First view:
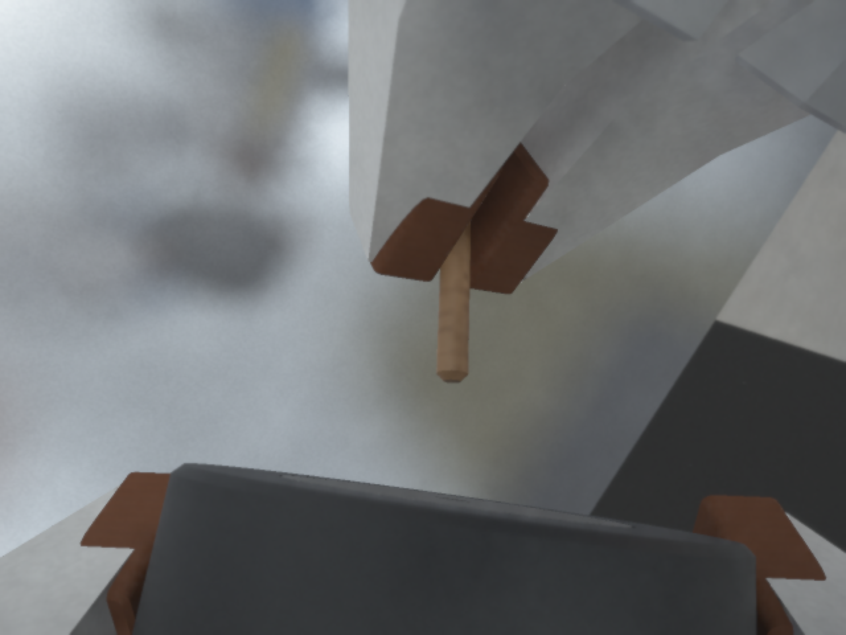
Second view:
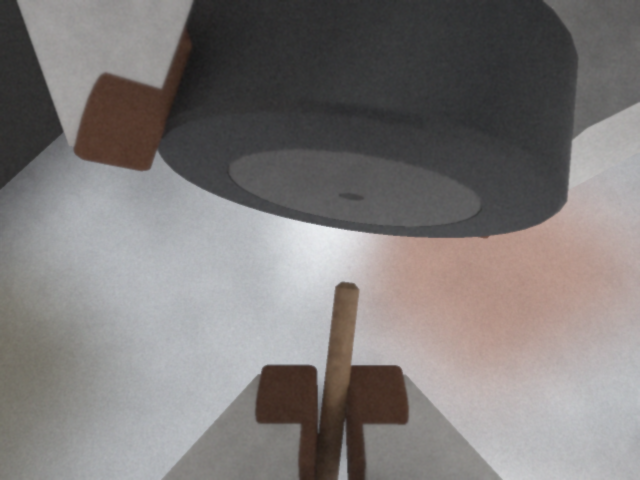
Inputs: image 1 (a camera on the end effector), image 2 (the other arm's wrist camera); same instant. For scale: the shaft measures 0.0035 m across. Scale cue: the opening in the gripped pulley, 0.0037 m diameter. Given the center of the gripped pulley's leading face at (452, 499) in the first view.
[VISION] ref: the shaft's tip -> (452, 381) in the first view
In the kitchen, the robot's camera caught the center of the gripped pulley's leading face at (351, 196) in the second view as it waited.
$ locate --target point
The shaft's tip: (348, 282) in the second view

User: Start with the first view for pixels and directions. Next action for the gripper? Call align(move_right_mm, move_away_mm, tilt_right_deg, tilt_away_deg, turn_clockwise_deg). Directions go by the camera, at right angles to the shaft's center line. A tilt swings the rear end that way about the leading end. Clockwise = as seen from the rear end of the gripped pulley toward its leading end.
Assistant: align(-0.4, -1.0, 6, -4, 0)
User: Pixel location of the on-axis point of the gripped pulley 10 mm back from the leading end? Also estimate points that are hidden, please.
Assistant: (440, 602)
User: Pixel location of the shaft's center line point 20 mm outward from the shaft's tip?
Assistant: (447, 579)
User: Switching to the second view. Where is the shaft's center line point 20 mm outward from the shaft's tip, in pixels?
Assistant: (363, 145)
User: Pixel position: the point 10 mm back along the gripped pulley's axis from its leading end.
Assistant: (361, 132)
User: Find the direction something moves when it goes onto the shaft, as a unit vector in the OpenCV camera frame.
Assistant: [-0.12, 0.99, -0.04]
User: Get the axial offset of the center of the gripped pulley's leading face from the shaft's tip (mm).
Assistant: 12
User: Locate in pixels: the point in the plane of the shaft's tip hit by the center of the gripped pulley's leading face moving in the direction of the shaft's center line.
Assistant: (341, 281)
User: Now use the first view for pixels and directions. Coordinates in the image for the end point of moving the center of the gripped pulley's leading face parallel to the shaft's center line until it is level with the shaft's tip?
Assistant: (455, 383)
